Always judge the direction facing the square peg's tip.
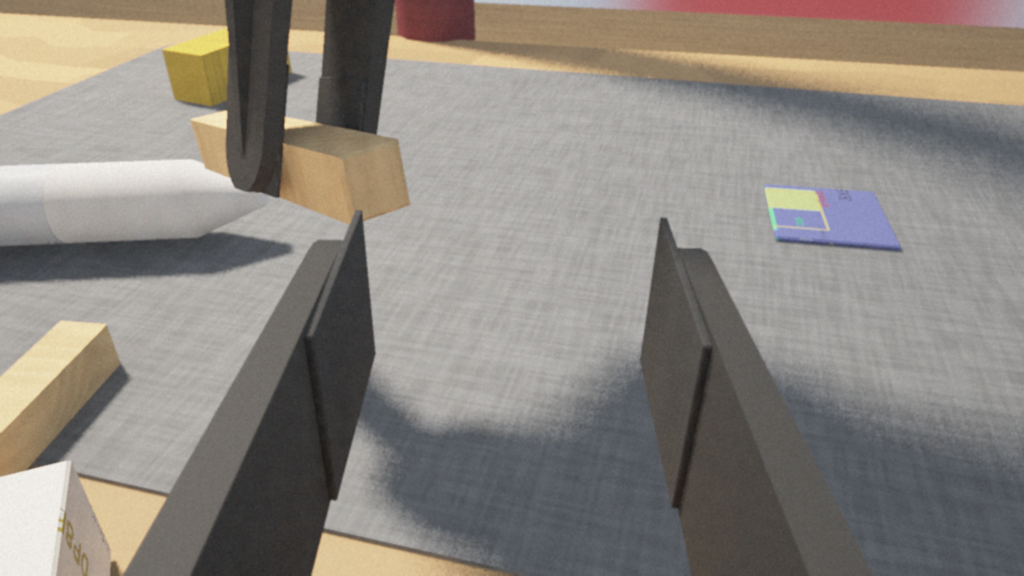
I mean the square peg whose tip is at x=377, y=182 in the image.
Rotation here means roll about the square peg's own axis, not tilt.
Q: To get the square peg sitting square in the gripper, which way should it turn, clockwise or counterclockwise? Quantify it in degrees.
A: 20° clockwise
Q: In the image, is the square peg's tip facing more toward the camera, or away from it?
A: Toward
